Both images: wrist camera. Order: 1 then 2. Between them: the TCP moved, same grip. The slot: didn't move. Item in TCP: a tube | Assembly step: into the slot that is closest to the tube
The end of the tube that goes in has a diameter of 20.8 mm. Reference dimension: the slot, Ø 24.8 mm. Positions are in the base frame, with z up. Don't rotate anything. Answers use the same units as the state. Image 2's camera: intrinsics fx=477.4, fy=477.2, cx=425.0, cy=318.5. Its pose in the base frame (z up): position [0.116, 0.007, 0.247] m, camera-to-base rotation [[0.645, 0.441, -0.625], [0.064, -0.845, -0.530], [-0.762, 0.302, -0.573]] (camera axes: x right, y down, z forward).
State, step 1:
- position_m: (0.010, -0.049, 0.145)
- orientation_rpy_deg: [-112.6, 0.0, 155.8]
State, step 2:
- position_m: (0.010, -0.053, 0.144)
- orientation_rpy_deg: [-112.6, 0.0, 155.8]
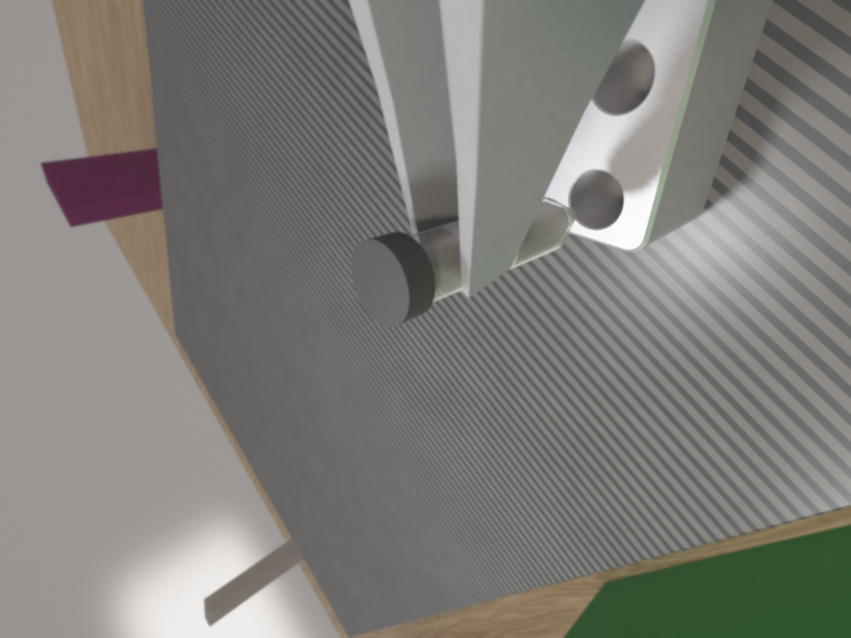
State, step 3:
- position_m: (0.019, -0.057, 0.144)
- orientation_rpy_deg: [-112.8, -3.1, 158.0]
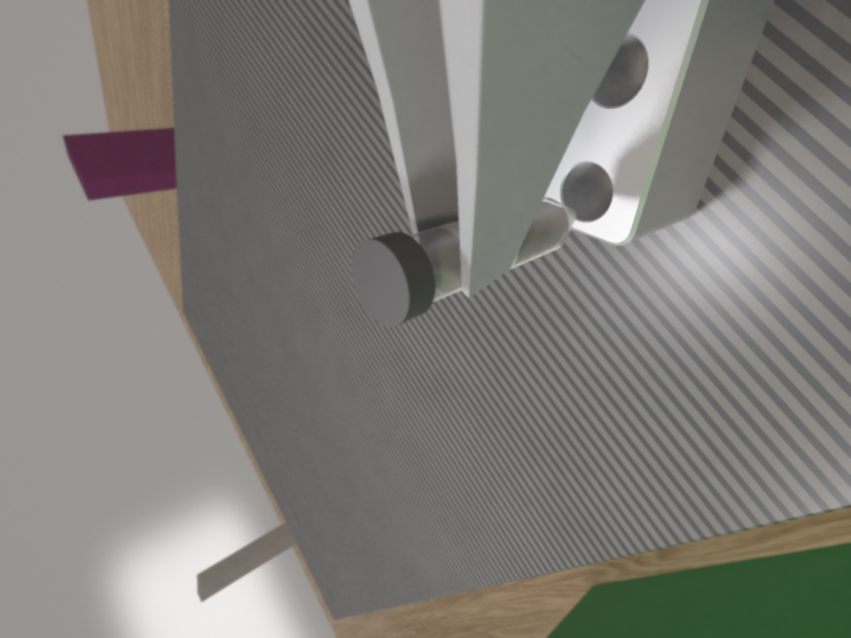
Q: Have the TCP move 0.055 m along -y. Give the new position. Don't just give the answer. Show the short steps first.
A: Now at (0.019, -0.057, 0.144)
Move by (0.000, -0.055, 0.000)
x: 0.019 + 0.000 = 0.019
y: -0.057 - 0.055 = -0.112
z: 0.144 + 0.000 = 0.144
Answer: (0.019, -0.112, 0.144)
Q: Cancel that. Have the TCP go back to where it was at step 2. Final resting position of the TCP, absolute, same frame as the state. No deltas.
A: (0.010, -0.053, 0.144)
